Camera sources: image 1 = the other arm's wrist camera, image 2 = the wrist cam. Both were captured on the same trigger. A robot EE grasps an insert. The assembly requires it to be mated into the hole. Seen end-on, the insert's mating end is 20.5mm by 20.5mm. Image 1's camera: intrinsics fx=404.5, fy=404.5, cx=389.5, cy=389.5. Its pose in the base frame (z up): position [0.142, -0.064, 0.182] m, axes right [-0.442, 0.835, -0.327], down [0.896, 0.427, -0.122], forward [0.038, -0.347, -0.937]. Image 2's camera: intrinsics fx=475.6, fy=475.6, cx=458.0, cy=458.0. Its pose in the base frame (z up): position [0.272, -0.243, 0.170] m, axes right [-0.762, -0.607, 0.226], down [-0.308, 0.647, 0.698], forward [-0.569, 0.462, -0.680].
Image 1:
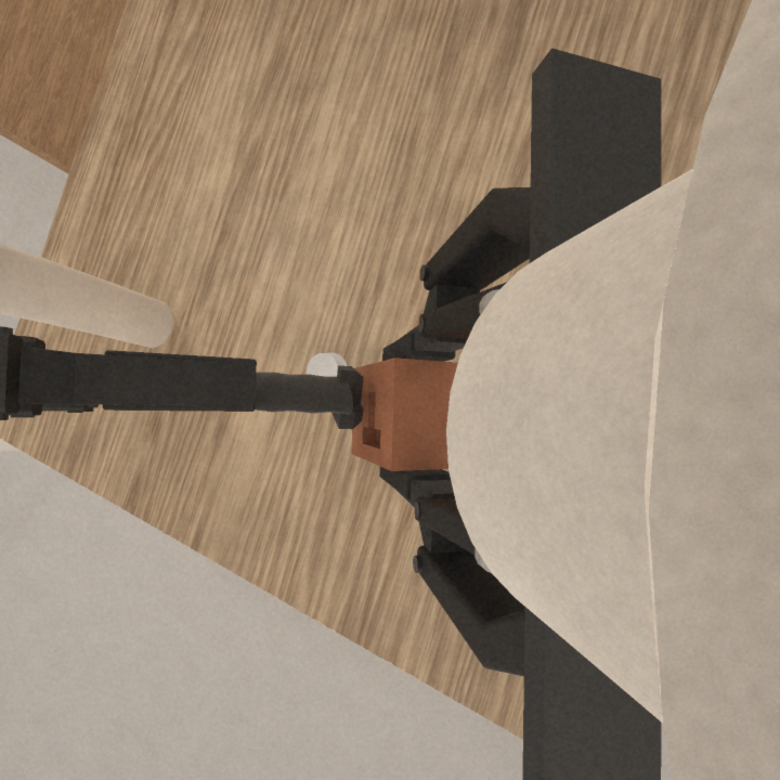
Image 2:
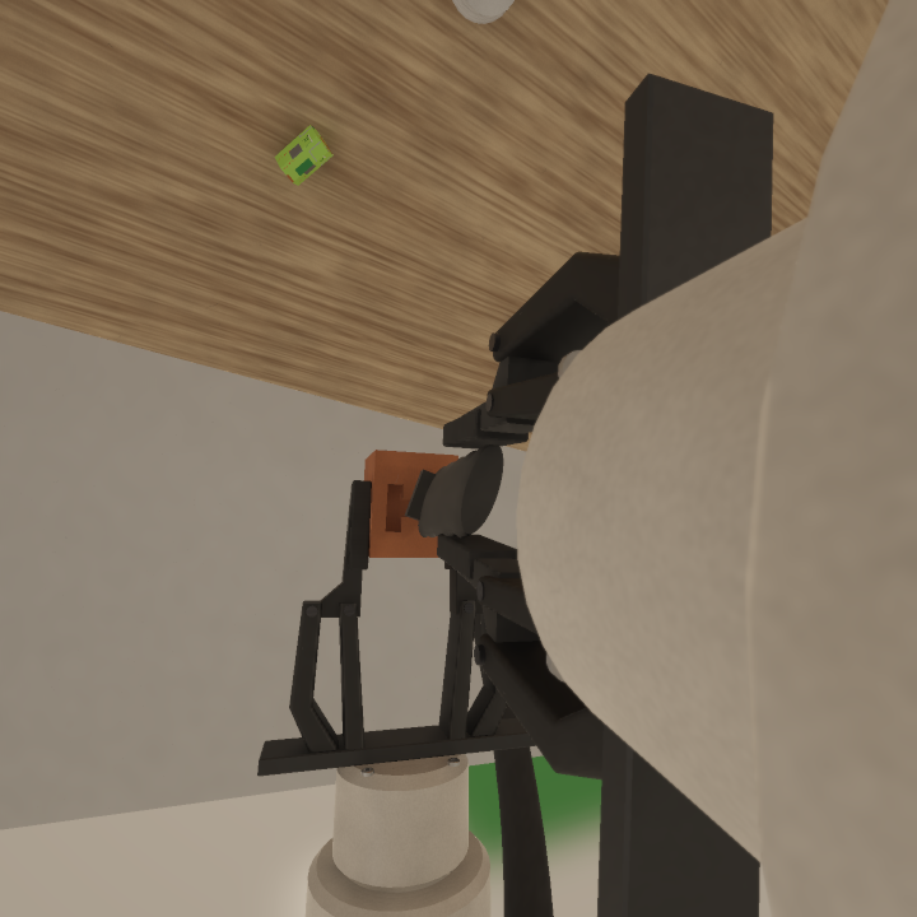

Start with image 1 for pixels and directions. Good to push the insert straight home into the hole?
No. Swing the insert's back end 4° toward the camera, pivoting on its tip. Turn it 18° counterclockwise, as seen from its back end. Move the insert 9.2 mm down in the image and 3.2 mm toward the camera. Then guide it straight in.
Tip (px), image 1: (360,394)
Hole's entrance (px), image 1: (371,418)
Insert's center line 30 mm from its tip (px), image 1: (280,391)
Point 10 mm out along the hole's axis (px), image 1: (346,418)
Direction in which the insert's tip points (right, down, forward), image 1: [0.95, 0.05, 0.30]
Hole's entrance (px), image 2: (410,508)
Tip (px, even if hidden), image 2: (432,502)
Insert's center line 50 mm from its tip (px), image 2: (467,492)
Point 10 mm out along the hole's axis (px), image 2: (414,509)
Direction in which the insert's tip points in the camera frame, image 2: [-0.29, 0.15, 0.95]
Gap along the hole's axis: 3.8 mm
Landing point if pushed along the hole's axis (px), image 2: (430,502)
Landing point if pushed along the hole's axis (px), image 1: (369,395)
